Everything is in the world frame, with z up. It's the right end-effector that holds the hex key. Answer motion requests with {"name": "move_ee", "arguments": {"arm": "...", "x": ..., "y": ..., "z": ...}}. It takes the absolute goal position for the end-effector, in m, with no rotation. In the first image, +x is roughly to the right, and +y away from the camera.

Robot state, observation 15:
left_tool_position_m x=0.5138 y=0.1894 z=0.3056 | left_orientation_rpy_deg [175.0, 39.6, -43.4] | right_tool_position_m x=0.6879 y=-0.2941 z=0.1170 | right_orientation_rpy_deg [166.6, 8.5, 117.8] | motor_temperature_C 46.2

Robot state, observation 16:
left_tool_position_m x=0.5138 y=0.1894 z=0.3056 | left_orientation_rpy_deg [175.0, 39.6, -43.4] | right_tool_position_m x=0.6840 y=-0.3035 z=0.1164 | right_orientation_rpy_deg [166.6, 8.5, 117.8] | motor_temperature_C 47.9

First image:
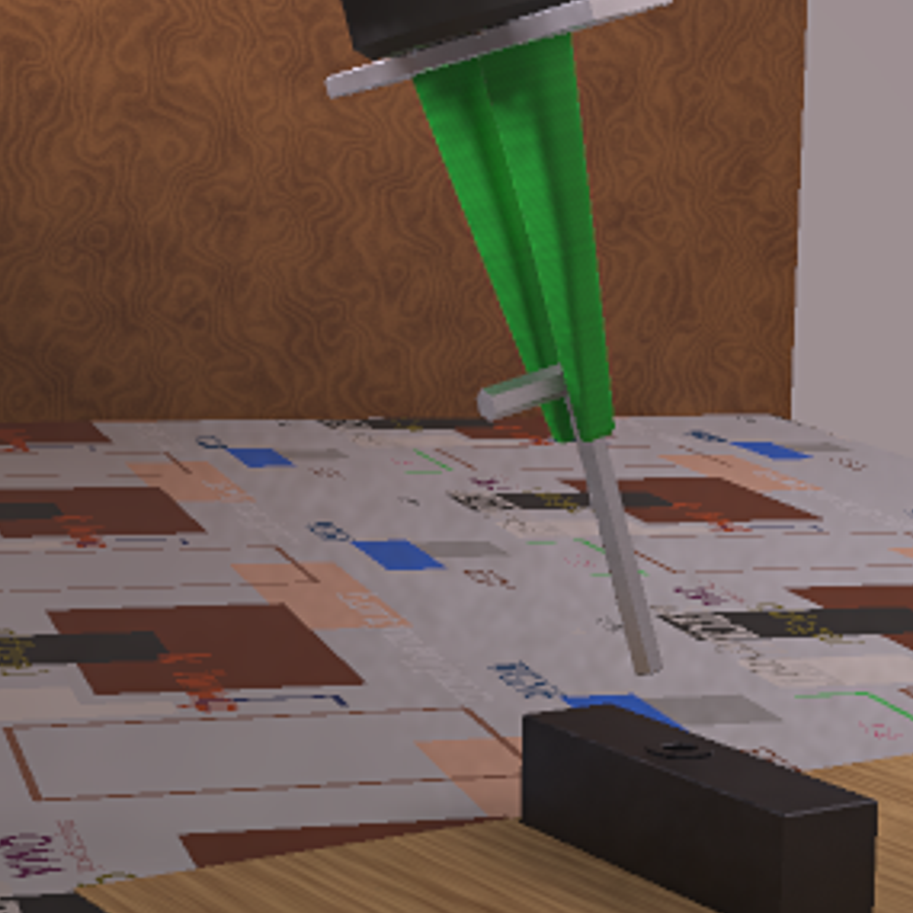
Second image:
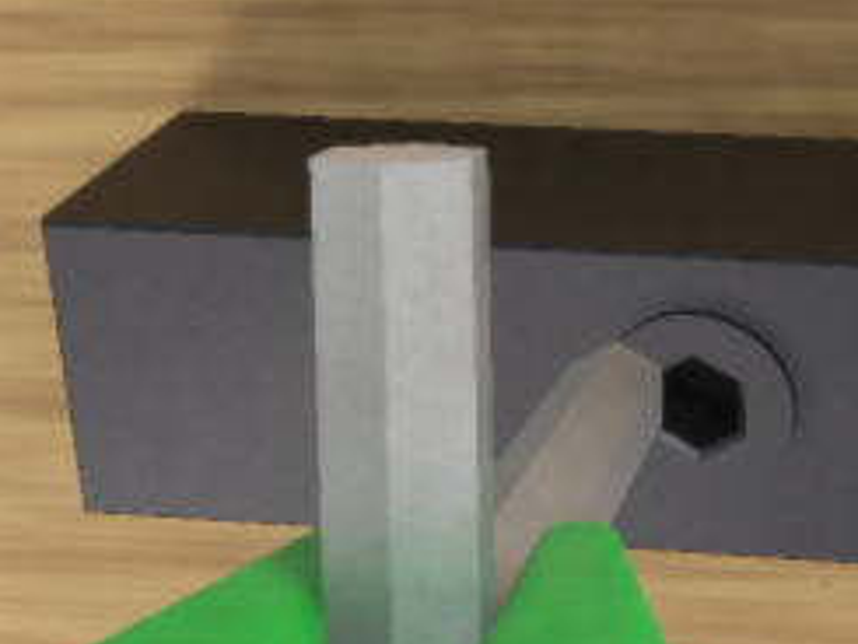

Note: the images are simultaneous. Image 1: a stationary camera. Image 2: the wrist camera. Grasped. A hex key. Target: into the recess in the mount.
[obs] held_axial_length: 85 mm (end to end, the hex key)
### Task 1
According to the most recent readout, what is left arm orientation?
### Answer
[175.0, 39.6, -43.4]
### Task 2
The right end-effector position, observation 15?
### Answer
x=0.6879 y=-0.2941 z=0.1170
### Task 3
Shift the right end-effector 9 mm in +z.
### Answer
{"name": "move_ee", "arguments": {"arm": "right", "x": 0.6840, "y": -0.3035, "z": 0.1254}}
